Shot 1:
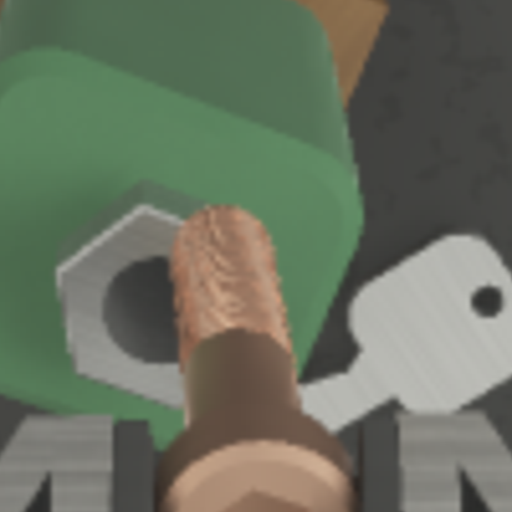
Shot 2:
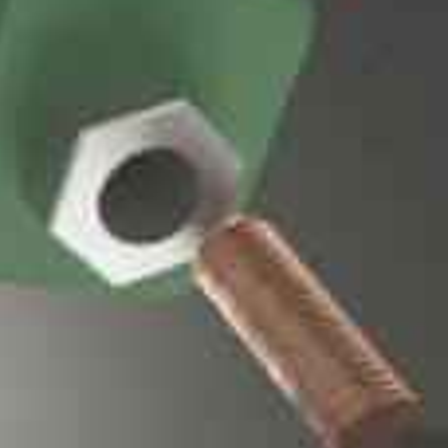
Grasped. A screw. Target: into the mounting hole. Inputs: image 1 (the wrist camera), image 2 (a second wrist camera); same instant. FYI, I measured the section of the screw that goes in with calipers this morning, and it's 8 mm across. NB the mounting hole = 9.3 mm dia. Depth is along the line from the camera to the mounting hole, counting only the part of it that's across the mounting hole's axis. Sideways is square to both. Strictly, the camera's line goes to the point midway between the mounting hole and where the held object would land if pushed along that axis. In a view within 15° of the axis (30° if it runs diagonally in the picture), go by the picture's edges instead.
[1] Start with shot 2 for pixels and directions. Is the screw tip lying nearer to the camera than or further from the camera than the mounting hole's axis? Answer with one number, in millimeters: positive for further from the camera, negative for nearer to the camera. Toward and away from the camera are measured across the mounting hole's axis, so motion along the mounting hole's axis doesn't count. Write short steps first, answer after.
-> Shot 2: tip at [234, 252], mounting hole at [150, 197]
Shot 1: tip at [221, 251], mounting hole at [160, 311]
Let g be the gap along the axis, d the offset away from shot 2's camera, and s the offset to the right in shot 2
s ≈ 2.6 mm
In shot 2 it looks 7.9 mm out along the axis: 0.61 g + 0.8 d - 0.01 s = 7.9
In shot 1 it looks -5.0 mm out along the axis: 0.35 g - 0.55 d - 0.76 s = -5.0
Solving: g = 3.2 mm, d = 7.5 mm
Final answer: 7.5
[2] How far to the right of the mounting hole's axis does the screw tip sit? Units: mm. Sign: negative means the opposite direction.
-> 2.6
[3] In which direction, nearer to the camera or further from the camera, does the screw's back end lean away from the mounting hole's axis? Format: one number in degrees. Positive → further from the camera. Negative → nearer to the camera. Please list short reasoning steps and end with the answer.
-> If it were straight, the screw would be seen about 40° from end-on
It's seen about 42° from end-on
Its back end leans 42 - 40 = 2° further from the camera, so its tip points nearer to the camera
Final answer: 2
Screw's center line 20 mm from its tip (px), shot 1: [234, 344]
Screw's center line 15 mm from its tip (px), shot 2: [313, 352]
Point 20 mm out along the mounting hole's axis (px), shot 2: [253, 325]
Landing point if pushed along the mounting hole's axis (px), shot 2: [219, 233]
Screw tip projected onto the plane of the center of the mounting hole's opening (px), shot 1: [221, 237]
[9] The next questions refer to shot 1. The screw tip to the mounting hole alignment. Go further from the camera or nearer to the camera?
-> Further
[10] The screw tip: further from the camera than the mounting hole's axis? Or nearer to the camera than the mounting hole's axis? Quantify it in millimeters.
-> Nearer, 6.4 mm
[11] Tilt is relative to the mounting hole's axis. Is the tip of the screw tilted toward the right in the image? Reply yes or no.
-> no
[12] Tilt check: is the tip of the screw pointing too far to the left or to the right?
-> left
